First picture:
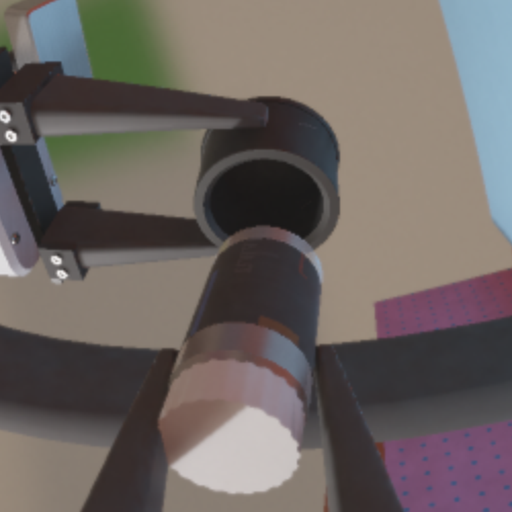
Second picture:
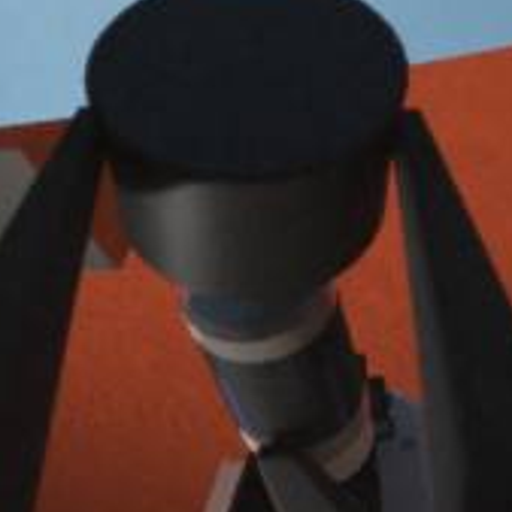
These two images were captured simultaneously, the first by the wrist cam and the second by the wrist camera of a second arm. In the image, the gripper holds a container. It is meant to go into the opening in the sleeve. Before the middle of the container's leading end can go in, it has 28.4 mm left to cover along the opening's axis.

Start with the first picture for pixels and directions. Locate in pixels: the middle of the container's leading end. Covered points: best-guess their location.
(268, 270)
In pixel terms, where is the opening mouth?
(266, 210)
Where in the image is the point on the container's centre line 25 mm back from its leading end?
(256, 321)
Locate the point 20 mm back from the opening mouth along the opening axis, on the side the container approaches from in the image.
(263, 250)
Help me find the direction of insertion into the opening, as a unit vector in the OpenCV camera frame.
[0.04, -0.65, 0.76]
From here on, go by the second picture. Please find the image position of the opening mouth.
(251, 193)
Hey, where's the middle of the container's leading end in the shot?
(251, 275)
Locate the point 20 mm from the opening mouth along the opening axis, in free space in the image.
(254, 258)
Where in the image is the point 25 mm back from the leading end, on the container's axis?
(277, 343)
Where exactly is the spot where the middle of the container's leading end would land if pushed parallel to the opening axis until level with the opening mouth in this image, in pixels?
(247, 186)
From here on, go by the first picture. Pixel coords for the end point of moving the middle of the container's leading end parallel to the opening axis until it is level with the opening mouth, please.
(271, 211)
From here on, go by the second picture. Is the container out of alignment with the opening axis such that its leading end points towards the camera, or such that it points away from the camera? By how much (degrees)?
5.0° away
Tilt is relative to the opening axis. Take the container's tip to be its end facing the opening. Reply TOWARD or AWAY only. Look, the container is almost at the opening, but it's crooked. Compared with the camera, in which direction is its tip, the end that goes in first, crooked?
AWAY
